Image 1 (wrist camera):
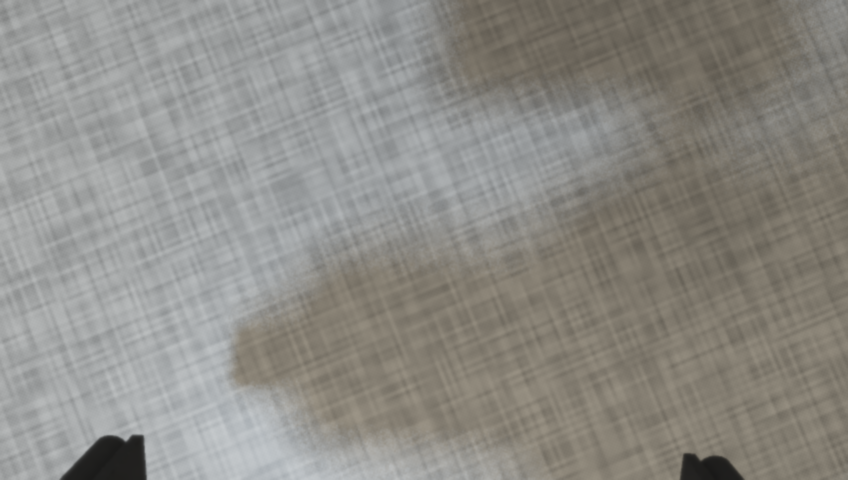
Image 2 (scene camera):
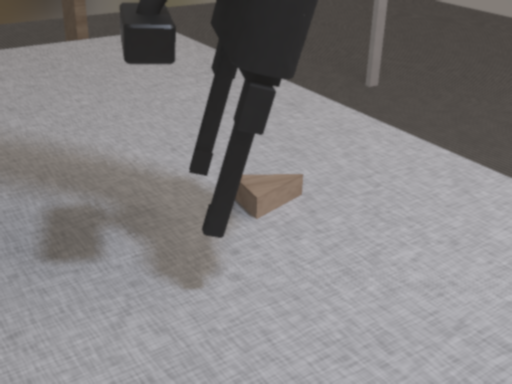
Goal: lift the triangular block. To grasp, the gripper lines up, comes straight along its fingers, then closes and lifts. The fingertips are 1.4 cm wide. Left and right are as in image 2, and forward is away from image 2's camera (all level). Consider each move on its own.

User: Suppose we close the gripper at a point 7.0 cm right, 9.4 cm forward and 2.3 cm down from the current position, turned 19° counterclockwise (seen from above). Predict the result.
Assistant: It slips out as the fingers close.

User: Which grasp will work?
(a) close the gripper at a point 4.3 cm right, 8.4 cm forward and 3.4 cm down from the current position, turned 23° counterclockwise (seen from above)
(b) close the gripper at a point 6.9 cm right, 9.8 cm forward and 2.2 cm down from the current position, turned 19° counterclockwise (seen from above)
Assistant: (a)

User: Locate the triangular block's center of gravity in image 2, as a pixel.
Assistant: (264, 192)

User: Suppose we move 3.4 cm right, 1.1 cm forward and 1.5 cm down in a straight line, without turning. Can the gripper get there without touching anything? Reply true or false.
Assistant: true

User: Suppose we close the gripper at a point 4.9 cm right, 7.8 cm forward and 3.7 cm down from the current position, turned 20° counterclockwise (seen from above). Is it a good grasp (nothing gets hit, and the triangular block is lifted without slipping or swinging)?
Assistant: Yes

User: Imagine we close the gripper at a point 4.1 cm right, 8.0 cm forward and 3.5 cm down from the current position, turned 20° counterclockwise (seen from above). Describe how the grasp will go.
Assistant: It's held firmly, and lifts cleanly.
